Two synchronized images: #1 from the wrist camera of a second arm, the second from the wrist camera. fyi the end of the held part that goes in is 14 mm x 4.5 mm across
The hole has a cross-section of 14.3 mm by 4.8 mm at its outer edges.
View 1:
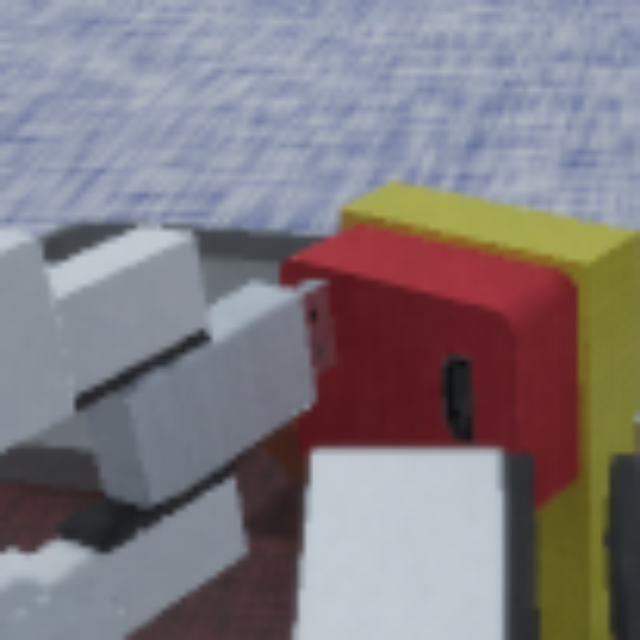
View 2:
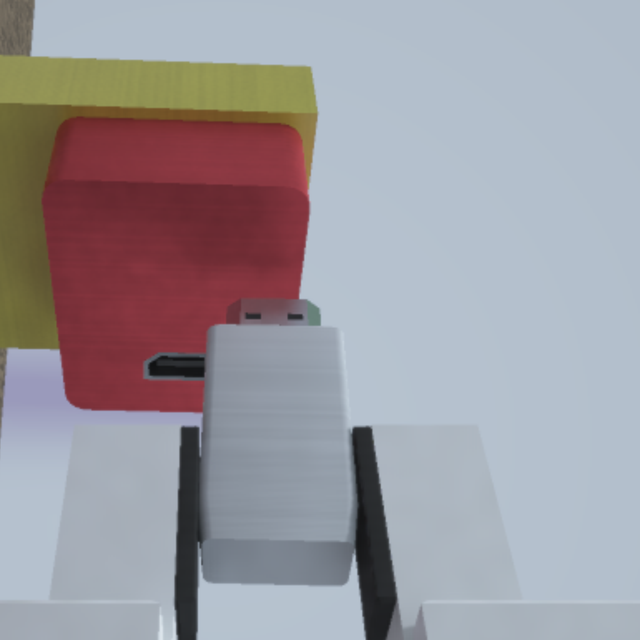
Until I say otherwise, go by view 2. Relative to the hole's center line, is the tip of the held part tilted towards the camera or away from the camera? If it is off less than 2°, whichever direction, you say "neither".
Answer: neither

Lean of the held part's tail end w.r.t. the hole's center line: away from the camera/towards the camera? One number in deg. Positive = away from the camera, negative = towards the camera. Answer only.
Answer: 1.3

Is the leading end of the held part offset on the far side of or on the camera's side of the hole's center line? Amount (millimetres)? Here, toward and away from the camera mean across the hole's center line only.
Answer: 19.2 mm to the camera's side

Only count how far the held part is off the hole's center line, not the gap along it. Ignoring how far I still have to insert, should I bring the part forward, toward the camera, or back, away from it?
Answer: I should bring it back.
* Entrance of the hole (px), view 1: (457, 399)
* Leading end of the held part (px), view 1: (321, 319)
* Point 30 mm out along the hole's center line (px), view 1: (336, 479)
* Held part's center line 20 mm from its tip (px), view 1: (237, 371)
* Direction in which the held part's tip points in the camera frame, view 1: [0.56, -0.46, 0.69]
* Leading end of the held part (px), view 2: (273, 309)
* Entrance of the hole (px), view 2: (189, 366)
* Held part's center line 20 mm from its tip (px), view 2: (274, 405)
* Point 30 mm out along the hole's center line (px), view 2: (186, 503)
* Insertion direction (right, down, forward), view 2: [0.00, -0.74, 0.67]
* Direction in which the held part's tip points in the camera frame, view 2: [0.03, -0.75, 0.66]
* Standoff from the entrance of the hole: 8.1 mm
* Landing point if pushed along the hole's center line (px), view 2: (271, 275)
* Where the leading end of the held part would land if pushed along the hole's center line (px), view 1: (354, 301)

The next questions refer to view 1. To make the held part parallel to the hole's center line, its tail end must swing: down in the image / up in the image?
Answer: Up
